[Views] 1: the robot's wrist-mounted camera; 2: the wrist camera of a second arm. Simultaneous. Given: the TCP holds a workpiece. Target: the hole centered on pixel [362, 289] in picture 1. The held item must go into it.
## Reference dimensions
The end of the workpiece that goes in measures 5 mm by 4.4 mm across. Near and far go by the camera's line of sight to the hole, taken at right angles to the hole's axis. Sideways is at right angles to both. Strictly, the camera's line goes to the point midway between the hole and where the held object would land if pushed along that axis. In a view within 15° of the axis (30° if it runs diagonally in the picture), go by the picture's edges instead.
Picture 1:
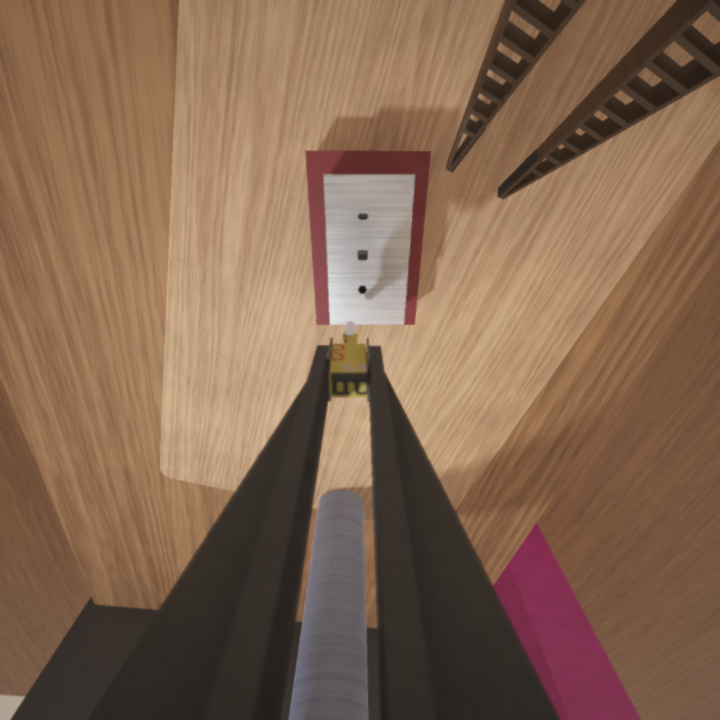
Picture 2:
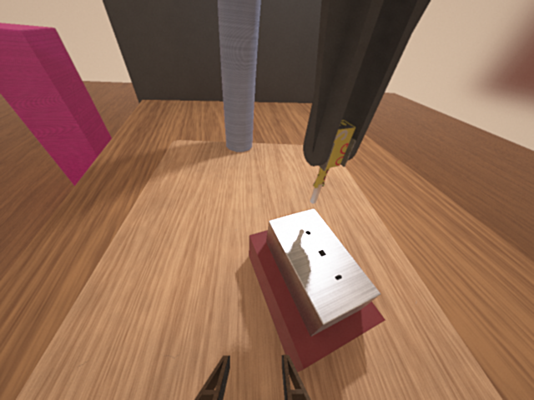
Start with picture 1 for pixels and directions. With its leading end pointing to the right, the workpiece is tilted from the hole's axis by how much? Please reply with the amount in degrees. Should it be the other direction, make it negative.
-1

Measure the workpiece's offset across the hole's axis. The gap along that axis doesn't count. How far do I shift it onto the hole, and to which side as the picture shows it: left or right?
6.0 mm to the right

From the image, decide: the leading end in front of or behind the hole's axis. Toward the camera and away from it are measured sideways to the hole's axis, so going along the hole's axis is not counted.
Behind

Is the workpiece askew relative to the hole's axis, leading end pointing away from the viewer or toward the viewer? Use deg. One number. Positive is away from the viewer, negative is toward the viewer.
1
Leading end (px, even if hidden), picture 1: (350, 324)
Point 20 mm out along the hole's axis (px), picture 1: (362, 301)
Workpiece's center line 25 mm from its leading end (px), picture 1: (349, 344)
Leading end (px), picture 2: (312, 201)
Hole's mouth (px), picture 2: (308, 232)
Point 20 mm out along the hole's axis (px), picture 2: (314, 215)
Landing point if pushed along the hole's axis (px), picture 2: (306, 219)
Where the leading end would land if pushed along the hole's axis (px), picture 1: (351, 311)
